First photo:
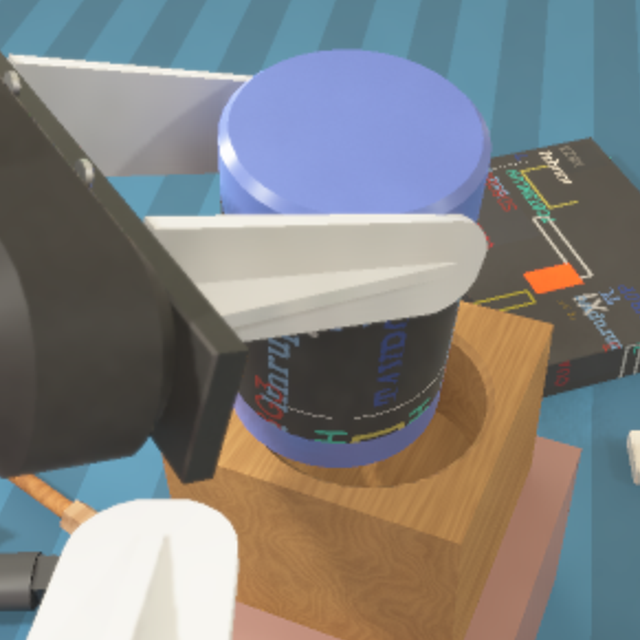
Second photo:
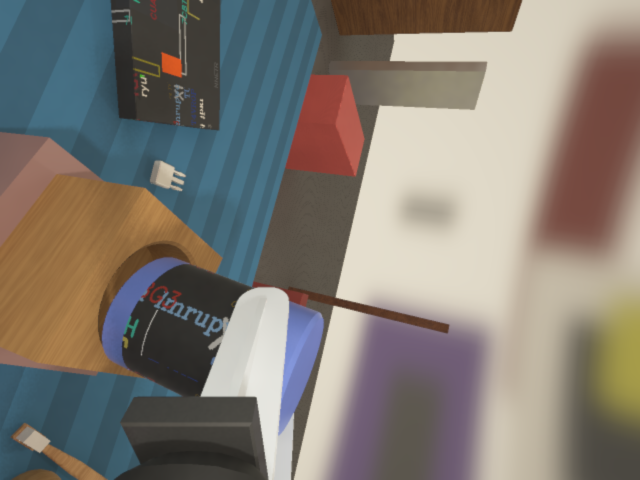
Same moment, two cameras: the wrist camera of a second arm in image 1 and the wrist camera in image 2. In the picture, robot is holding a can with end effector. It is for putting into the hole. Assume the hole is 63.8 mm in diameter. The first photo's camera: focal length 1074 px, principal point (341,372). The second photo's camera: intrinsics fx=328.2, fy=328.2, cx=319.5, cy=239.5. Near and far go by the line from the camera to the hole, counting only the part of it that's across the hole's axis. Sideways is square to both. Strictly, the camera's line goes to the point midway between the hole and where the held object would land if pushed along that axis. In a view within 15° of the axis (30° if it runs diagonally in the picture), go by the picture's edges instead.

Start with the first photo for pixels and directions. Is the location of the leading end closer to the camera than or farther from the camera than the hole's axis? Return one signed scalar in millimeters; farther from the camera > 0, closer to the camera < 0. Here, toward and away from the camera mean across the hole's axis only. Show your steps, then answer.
The first photo: leading end at (334,383), hole at (370,391)
The second photo: leading end at (149,308), hole at (157,301)
Let g be the gap along the axis, d the offset away from the first photo's camera, and s the offset to the right in the first photo
s ≈ -9.9 mm
In the first photo it looks 2.3 mm out along the axis: 0.7 g + 0.72 d + 0.02 s = 2.3
In the second photo it looks -2.0 mm out along the axis: 0.76 g - 0.2 d + 0.62 s = -2.0
Solving: g = 5.1 mm, d = -1.5 mm
So: -1.5

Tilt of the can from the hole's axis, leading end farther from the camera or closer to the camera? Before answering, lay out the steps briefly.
If it were straight, the can would be seen about 45° from end-on
It's seen about 38° from end-on
Its tail end leans 45 - 38 = 7° closer to the camera, so its leading end points farther from the camera
So: farther

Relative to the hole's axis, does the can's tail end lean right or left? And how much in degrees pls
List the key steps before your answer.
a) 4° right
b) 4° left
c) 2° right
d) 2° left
Leading end at (334,383)
50 mm back along its center line: (345,252)
If it were straight, that would be at (328,234)
The difference has a component of 16.8 px right
At about 4.27 px/mm, that's 16.8 / 4.27 = 3.9 mm
Its tail end leans asin(3.9 / 50) = 4° that way, so its leading end points left
So: a

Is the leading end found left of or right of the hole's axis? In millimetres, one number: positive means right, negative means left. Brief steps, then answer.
Leading end at (334,383), hole at (370,391)
Gap along the axis ≈ 5.1 mm
Pushed straight in, it lands at (334,396)
Its miss has a component of 36.1 px left
Scale that way ≈ 3.67 px/mm
Offset = 36.1 / 3.67 = 9.8 mm
So: -9.8
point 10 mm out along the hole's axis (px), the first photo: (370,365)
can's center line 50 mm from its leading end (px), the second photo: (233,344)
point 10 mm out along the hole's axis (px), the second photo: (171,305)
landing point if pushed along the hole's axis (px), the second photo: (141,306)
